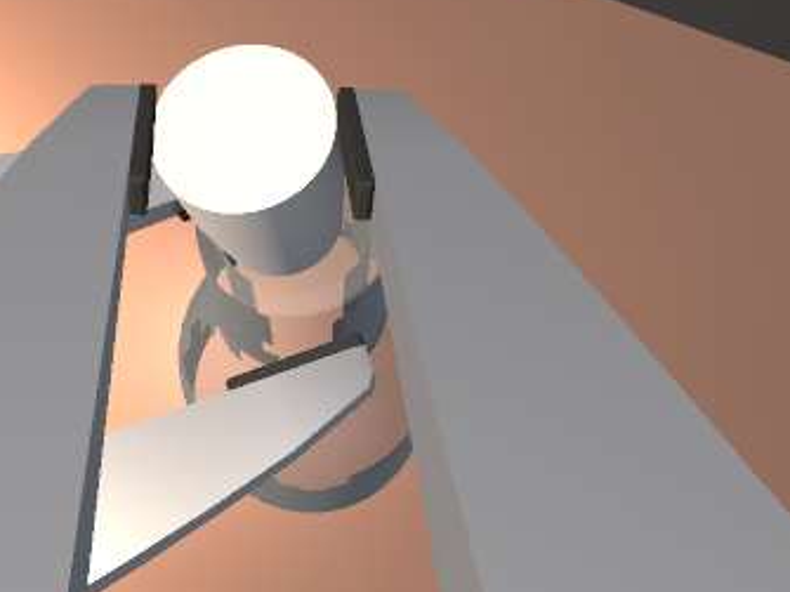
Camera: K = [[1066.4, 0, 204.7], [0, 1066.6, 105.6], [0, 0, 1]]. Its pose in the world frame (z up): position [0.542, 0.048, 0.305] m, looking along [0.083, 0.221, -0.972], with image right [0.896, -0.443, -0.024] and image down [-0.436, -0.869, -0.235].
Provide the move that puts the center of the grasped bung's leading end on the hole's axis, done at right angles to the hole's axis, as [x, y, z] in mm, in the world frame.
[1.7, -0.3, 0.0]
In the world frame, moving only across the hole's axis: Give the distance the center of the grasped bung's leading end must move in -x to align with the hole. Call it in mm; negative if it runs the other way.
-1.7
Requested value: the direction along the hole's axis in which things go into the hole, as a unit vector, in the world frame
[-0.05, -0.28, -0.96]
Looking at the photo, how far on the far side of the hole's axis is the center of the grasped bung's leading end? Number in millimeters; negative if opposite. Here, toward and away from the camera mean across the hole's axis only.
-0.4
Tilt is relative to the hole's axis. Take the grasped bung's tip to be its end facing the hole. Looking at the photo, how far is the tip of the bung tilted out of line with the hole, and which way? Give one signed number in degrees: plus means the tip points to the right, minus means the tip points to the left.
7°
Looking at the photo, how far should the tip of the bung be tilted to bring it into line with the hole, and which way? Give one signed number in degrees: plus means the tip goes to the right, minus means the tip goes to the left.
-7°
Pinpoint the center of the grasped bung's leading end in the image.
[280, 216]
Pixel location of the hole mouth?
[293, 218]
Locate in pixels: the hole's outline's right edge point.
[371, 211]
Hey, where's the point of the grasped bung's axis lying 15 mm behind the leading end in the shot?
[258, 165]
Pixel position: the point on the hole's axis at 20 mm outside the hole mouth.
[288, 148]
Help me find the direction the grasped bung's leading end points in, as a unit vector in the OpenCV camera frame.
[0.23, 0.48, 0.85]
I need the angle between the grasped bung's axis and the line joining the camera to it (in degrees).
25 degrees
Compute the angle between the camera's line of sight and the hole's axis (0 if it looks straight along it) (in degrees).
23 degrees
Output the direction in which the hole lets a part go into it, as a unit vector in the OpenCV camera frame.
[0.10, 0.49, 0.87]
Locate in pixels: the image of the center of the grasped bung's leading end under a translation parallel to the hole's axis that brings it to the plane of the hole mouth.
[280, 222]
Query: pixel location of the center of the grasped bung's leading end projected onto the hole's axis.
[293, 212]
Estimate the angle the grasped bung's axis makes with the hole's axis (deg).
7 degrees
